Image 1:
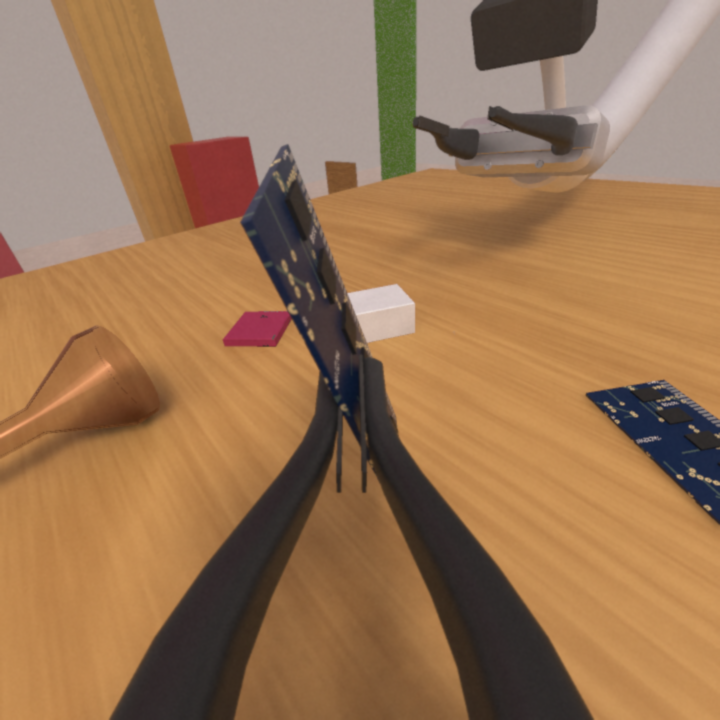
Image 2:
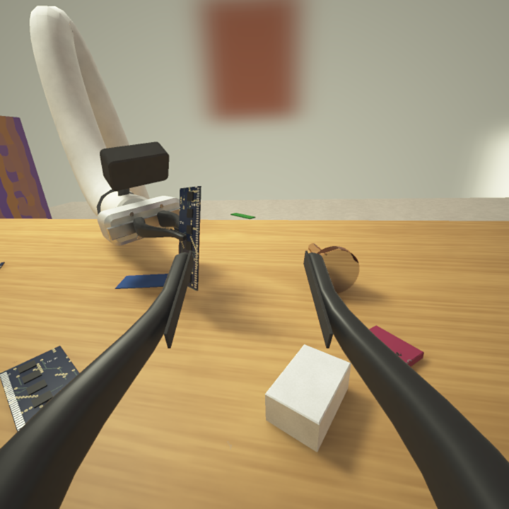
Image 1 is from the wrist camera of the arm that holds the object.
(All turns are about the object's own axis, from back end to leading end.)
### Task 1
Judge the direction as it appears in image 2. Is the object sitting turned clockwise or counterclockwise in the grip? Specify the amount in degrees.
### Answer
18.5° clockwise
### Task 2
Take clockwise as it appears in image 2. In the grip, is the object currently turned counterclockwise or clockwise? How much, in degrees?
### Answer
18.5° clockwise
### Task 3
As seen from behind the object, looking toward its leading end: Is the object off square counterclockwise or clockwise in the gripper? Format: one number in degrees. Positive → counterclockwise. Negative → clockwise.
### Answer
18.5
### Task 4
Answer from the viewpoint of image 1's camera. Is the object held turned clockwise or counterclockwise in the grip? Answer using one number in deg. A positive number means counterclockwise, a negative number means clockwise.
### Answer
18.5
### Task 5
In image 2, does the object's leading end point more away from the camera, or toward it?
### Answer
toward
